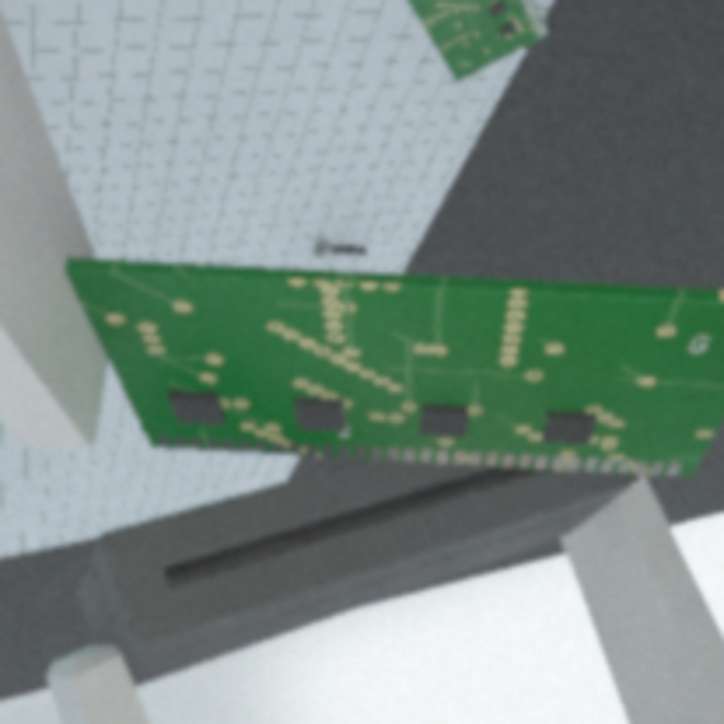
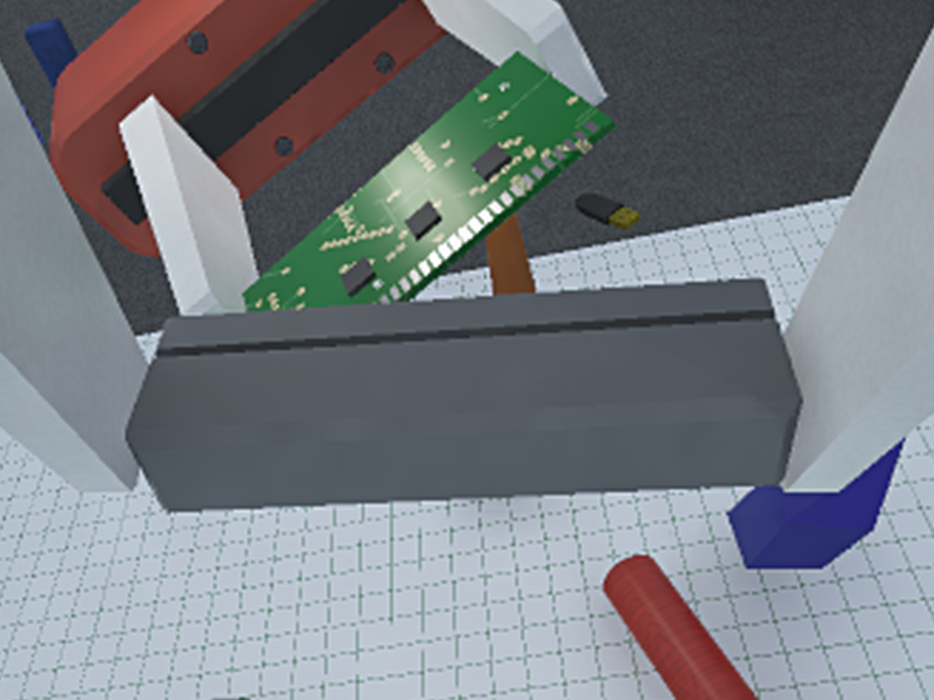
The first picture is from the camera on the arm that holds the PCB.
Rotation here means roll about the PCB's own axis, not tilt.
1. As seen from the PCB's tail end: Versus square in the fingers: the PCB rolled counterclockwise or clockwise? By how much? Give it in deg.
clockwise, 2.6 degrees

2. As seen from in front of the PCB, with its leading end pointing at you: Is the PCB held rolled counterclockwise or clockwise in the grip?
counterclockwise

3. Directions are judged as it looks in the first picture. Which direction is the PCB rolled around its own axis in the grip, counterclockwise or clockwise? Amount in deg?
clockwise, 2.6 degrees
